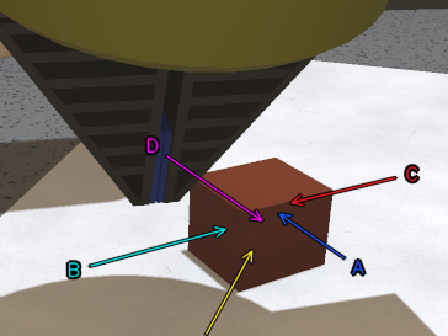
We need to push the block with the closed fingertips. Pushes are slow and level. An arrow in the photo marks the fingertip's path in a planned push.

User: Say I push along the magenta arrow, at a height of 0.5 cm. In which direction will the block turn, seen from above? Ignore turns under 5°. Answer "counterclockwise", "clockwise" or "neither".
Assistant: clockwise
